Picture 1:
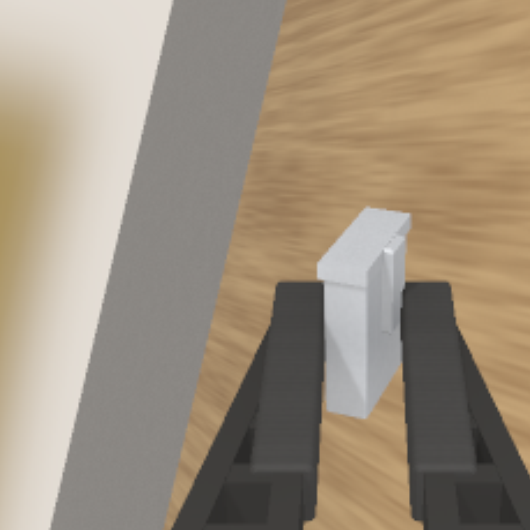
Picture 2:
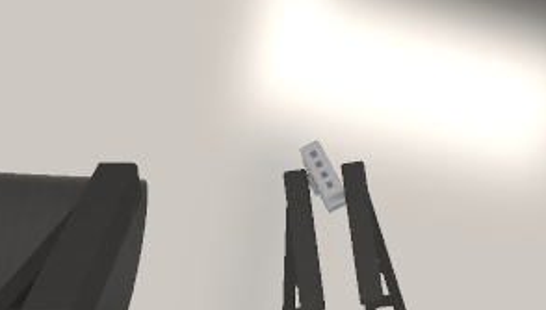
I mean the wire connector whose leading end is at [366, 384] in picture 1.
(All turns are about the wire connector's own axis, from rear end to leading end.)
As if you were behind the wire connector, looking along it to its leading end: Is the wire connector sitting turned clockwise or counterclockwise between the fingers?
clockwise
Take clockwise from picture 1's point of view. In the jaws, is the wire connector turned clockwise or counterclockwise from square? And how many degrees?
clockwise, 20°
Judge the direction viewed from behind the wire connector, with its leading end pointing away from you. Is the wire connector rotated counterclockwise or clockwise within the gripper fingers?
clockwise
